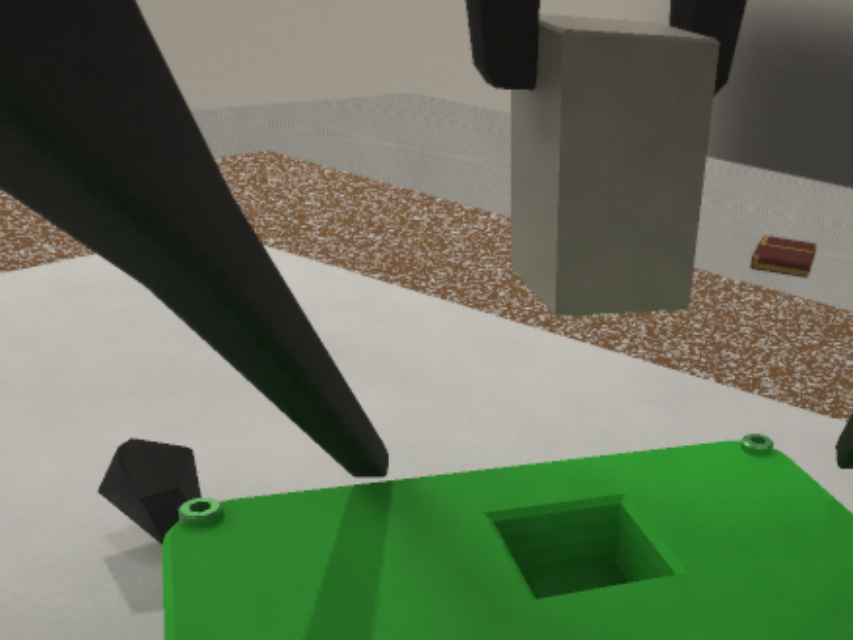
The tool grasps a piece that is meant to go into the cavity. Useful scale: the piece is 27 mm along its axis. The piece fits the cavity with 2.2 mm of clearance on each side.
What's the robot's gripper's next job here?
It's lined up and straight, so guide it straight in.
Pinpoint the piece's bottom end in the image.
(597, 290)
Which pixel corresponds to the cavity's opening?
(582, 541)
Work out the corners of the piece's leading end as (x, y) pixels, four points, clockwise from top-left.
(511, 271), (633, 266), (688, 310), (555, 318)
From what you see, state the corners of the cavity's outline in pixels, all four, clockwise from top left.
(492, 515), (621, 497), (677, 569), (536, 594)
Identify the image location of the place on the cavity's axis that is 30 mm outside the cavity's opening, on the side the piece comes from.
(594, 338)
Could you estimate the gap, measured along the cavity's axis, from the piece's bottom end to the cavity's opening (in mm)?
36.4
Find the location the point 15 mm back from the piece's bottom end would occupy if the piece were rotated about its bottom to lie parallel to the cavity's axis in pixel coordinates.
(605, 152)
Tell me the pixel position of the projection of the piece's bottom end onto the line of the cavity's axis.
(597, 286)
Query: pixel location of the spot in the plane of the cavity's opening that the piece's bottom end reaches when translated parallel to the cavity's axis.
(582, 546)
